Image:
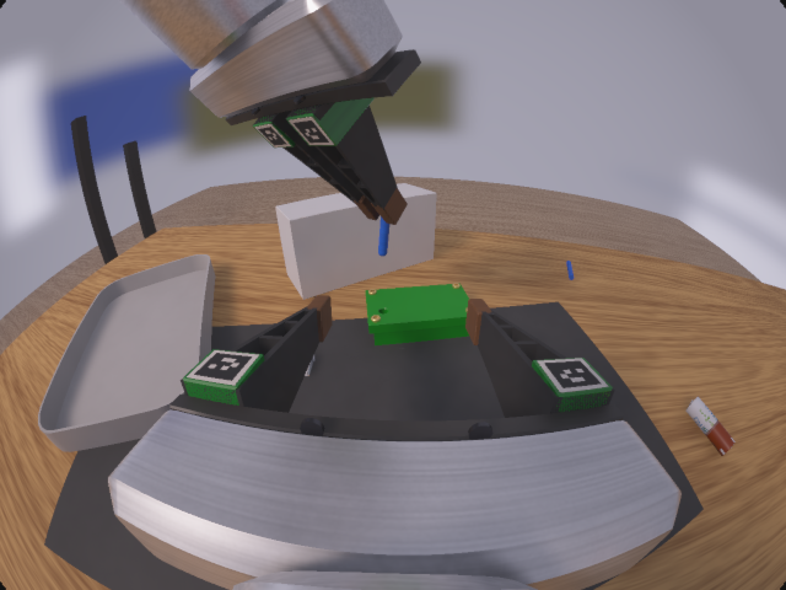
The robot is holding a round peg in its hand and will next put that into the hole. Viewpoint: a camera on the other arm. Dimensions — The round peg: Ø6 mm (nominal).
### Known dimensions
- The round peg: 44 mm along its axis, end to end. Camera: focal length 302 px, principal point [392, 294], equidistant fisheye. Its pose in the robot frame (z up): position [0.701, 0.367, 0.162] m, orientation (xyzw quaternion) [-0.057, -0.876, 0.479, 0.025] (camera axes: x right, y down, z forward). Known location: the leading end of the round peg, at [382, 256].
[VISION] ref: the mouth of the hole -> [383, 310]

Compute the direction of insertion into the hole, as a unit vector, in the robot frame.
[0.00, 0.00, -1.00]
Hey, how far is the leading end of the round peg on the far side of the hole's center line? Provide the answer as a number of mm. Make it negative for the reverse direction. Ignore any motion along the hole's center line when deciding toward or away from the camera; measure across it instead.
-2.0
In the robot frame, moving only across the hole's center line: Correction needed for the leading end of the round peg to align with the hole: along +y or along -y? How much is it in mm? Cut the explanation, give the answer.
2.1 mm -y
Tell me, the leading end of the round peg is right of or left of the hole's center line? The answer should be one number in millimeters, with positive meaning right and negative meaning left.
0.5
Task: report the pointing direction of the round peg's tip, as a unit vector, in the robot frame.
[0.10, -0.01, -1.00]
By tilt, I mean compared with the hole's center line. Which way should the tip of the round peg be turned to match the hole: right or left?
Right
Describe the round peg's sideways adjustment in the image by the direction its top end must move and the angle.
Left, 6°
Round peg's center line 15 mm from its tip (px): [384, 234]
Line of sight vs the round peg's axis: 65 degrees
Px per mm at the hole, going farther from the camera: 0.8
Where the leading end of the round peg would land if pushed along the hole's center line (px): [384, 312]
